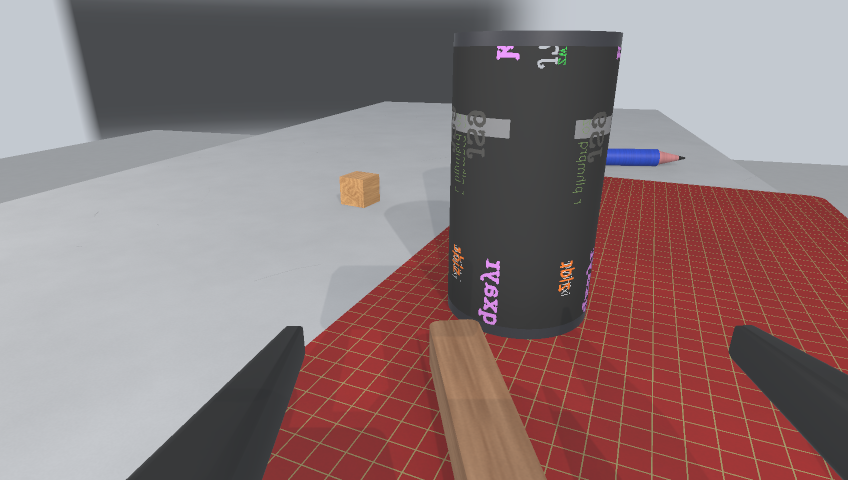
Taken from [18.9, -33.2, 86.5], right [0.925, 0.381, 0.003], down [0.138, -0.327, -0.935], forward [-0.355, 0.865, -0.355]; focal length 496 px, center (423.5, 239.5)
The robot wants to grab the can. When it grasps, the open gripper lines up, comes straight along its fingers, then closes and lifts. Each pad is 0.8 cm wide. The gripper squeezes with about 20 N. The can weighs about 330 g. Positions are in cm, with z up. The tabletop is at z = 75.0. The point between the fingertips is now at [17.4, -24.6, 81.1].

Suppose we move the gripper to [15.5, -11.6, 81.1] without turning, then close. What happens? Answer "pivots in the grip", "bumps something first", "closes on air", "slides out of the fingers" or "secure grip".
secure grip

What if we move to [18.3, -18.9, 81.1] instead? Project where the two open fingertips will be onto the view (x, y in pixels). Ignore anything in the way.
[443, 248] and [736, 248]

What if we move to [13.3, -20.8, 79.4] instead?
[269, 298] and [547, 298]
